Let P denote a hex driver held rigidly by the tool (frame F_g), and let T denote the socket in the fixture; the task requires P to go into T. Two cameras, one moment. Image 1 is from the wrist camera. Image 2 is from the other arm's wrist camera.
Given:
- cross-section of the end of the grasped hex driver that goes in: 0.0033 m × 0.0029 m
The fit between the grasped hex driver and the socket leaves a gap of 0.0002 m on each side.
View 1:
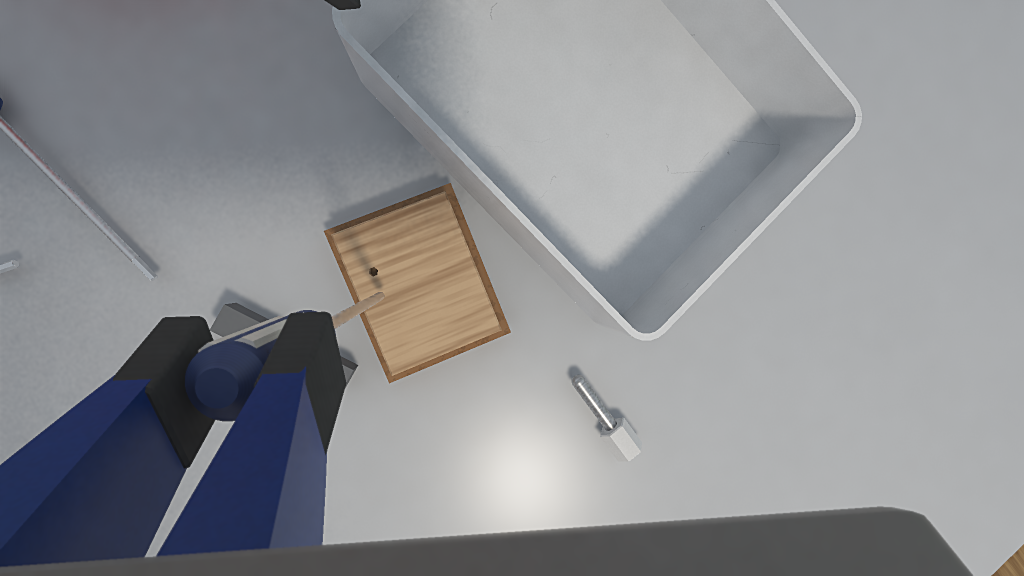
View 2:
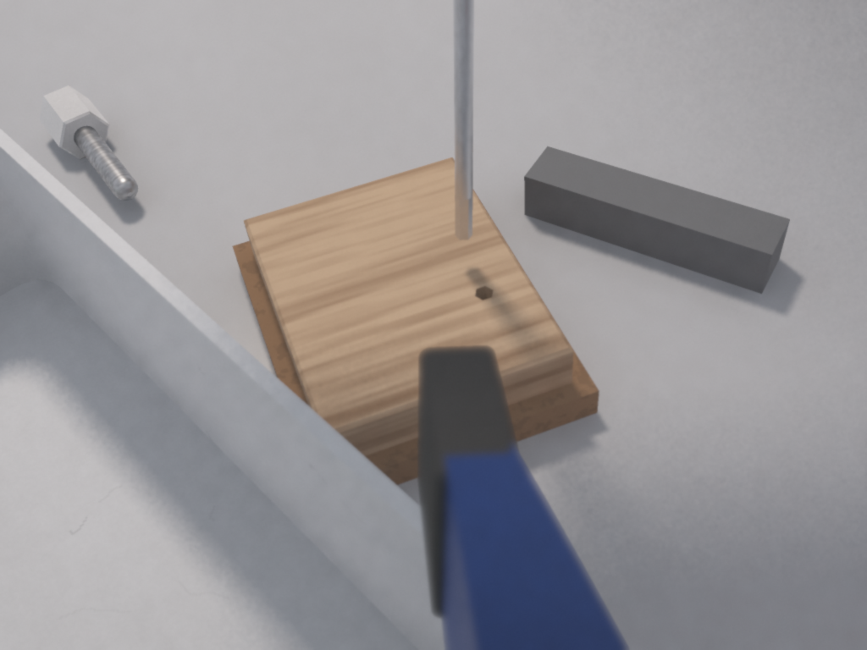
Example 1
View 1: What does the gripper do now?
Tilt the hex driver's back end 3 degrees right and 3 degrees toward the top of the picture, pivoting on its tip. Turn it 20 degrees counterclockwise, as seen from its back end. Move the hex driver 3.5 mm left and 9.0 mm toward the top of the picture. Then slide it straight in.
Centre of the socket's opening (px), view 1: (373, 271)
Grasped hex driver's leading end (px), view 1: (380, 295)
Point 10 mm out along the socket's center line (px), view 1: (369, 271)
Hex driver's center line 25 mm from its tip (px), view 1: (366, 303)
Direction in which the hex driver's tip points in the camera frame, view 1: [-0.08, -0.10, 0.99]
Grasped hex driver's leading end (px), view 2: (463, 235)
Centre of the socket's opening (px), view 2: (484, 293)
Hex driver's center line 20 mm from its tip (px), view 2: (463, 149)
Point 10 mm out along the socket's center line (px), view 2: (482, 255)
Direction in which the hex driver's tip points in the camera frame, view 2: [0.02, 0.70, 0.72]
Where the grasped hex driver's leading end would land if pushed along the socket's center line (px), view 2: (465, 259)
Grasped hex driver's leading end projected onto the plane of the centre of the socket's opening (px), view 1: (383, 295)
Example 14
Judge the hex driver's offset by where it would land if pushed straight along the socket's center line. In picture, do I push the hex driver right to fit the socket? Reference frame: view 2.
Yes
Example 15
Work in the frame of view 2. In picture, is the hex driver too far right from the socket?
No
